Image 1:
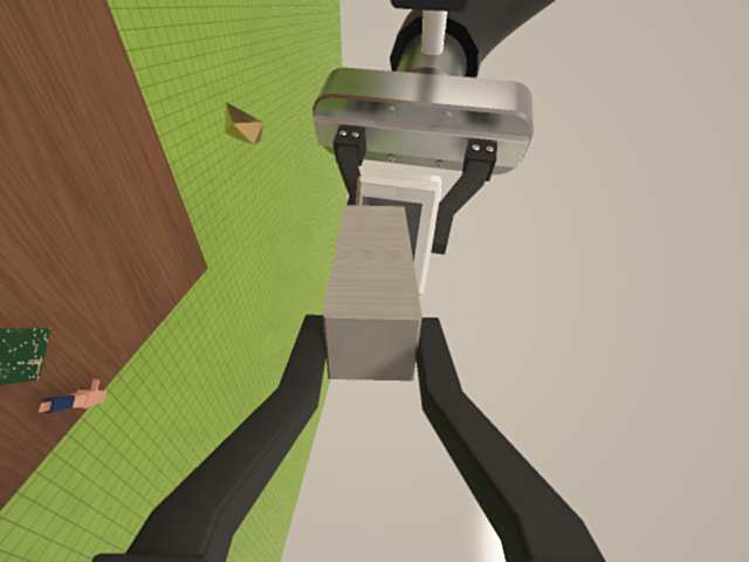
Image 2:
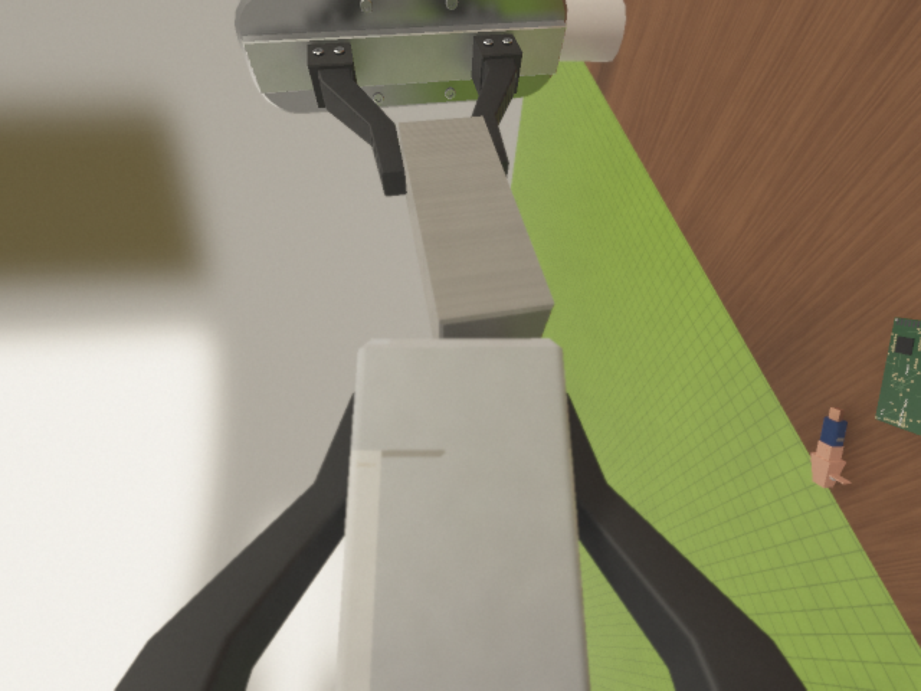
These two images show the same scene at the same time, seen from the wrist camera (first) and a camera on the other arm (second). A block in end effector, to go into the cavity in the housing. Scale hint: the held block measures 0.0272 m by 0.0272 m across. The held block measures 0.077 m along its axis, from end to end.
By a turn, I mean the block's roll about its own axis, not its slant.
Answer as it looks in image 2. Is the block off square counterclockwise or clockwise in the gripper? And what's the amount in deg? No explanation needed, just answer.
0°

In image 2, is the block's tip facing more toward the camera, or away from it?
Toward
